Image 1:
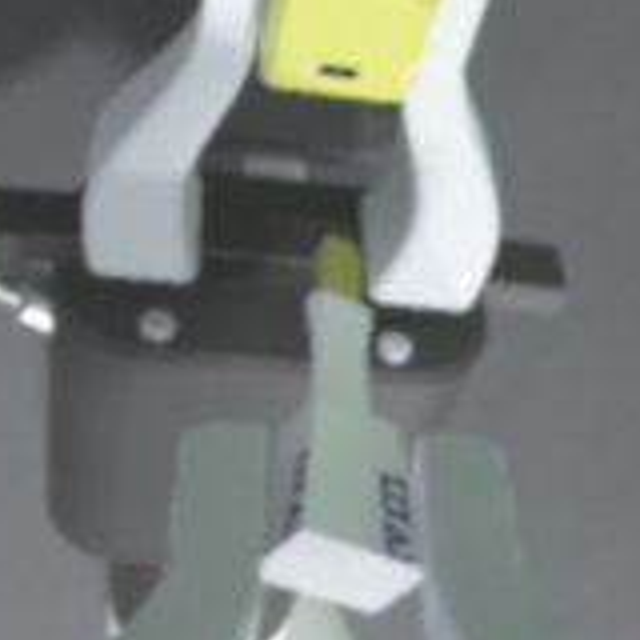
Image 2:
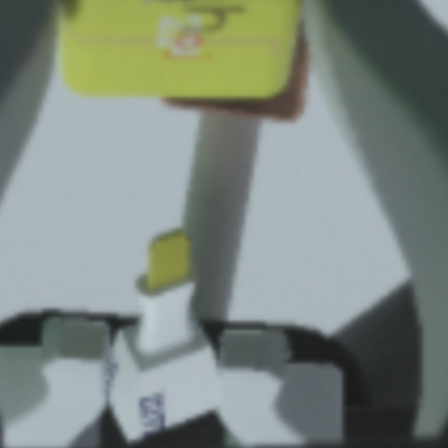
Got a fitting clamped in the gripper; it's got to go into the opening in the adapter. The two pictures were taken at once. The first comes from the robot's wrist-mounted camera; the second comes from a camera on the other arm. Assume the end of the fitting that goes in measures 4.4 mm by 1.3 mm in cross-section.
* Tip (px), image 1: (339, 241)
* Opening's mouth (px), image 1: (338, 71)
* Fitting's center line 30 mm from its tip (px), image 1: (339, 492)
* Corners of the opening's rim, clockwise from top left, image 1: (318, 62), (361, 68), (357, 80), (315, 75)
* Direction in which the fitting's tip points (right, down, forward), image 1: [-0.01, -0.81, 0.59]
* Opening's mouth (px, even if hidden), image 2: (177, 65)
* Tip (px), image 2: (169, 234)
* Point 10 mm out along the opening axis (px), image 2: (169, 132)
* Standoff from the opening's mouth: 28.2 mm
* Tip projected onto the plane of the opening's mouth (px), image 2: (189, 64)
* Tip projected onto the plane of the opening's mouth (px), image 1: (329, 70)

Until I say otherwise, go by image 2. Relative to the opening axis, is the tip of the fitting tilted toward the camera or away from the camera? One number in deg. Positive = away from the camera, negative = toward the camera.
1.1

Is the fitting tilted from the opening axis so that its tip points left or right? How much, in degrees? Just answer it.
Left, 2.5°

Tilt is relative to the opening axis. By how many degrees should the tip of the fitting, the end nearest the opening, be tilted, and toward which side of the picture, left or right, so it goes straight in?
2.5° to the right

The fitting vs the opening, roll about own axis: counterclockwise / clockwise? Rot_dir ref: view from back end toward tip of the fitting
Clockwise

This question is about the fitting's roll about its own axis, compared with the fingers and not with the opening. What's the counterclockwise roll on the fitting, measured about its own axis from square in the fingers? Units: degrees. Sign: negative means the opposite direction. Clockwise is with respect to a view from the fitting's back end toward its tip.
-27.2

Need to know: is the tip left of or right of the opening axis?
Right

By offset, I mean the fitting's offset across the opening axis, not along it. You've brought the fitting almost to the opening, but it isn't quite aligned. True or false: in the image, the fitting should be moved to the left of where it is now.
True

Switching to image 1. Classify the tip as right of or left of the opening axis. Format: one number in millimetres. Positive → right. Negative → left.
-1.0

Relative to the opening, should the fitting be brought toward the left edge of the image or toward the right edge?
It should be brought toward the right edge.

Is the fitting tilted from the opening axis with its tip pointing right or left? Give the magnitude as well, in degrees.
Right, 2.6°

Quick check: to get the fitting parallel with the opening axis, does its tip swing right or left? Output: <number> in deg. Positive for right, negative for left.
-2.6
